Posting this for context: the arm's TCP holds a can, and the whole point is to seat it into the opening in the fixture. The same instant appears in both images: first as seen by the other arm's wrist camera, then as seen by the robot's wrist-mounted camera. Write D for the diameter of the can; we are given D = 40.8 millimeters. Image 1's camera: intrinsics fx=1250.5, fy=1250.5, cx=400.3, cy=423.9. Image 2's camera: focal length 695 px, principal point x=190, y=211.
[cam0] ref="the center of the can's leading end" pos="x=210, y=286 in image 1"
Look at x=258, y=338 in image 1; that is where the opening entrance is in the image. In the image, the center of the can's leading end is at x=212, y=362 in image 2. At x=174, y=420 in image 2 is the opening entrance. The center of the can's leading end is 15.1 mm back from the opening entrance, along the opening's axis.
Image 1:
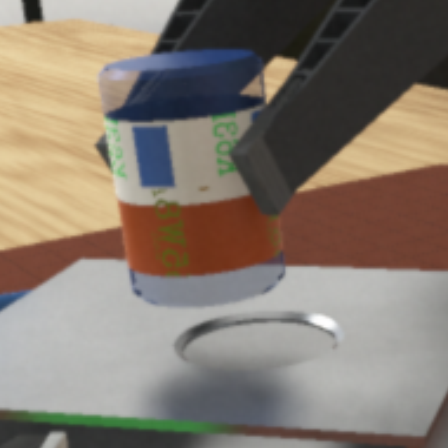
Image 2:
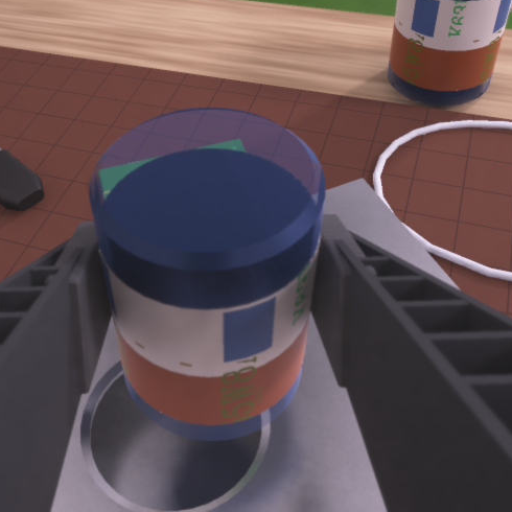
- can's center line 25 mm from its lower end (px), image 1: x=197, y=193
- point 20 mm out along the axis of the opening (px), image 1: x=252, y=268
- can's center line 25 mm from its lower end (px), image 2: x=210, y=294
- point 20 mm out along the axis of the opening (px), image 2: x=165, y=376
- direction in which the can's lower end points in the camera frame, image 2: [0.04, 0.71, 0.71]
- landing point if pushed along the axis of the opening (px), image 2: x=215, y=395
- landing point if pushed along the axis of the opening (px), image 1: x=215, y=339
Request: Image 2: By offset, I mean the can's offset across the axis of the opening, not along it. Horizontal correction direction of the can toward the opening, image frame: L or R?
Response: L
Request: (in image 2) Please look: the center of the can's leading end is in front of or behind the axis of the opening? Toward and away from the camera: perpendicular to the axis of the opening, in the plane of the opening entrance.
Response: behind
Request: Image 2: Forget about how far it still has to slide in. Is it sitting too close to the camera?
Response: No
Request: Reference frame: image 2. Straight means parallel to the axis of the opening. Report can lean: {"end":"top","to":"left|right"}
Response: {"end":"top","to":"right"}
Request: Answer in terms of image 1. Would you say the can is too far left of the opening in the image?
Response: Yes
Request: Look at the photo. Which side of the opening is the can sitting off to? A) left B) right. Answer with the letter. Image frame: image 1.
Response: A
